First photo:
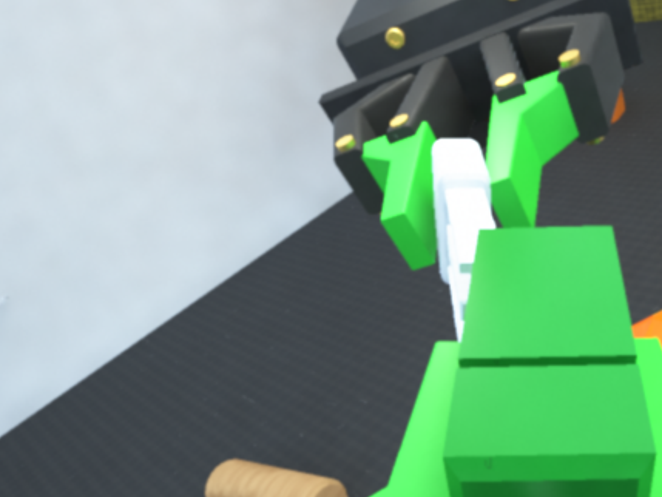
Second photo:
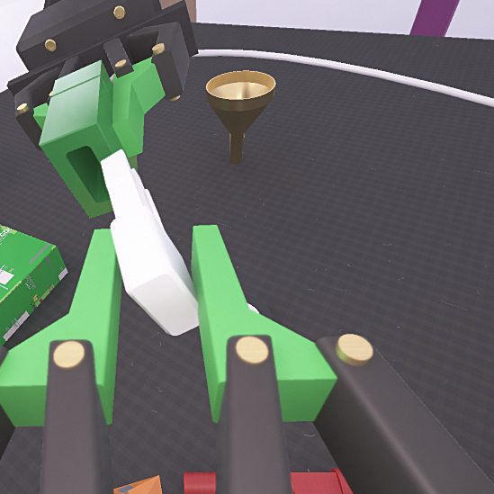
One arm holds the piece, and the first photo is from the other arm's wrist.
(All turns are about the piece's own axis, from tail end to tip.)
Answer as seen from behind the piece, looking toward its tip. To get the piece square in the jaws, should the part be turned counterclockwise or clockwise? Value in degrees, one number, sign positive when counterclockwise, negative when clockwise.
-24
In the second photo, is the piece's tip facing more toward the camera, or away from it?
Away
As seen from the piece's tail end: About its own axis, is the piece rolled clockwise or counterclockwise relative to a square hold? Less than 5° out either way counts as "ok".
Counterclockwise
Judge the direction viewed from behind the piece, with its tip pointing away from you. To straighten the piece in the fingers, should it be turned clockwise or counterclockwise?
Clockwise
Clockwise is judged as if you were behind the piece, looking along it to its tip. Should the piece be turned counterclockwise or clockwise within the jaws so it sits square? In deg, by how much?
24° clockwise
